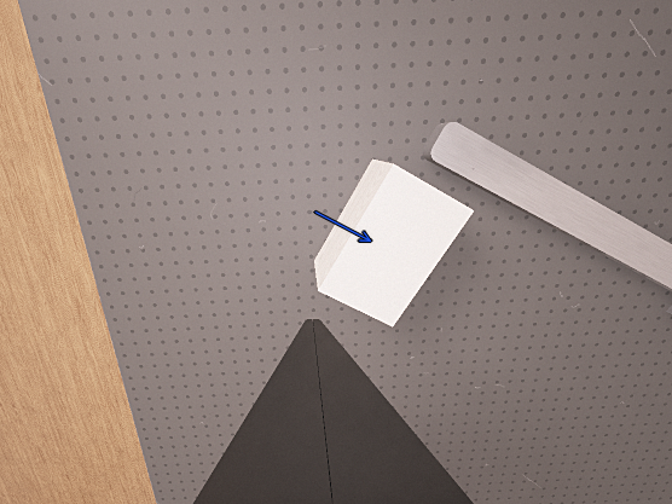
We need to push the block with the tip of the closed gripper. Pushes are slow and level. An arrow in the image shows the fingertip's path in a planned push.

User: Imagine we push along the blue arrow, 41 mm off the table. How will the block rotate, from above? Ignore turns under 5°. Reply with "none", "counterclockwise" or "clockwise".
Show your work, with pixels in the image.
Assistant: The push goes from [315, 212] to [370, 240].
In the image, it goes mostly right.
The center of mass is at [382, 239]. Projected to the push's height, it's at [389, 248].
The push's line passes through the center of mass.
Pushing right, through the center of mass, slides it with almost no turn.
Answer: none
